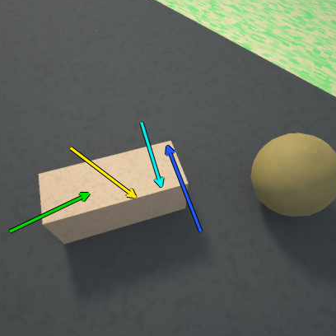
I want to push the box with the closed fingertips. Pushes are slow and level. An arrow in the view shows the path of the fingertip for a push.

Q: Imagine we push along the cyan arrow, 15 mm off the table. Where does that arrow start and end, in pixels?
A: From (141, 123) to (160, 185)

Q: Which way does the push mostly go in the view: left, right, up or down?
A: down

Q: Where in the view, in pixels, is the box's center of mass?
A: (117, 192)

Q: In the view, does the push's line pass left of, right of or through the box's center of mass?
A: Right of it

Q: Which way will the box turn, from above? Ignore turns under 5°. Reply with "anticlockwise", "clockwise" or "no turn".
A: clockwise
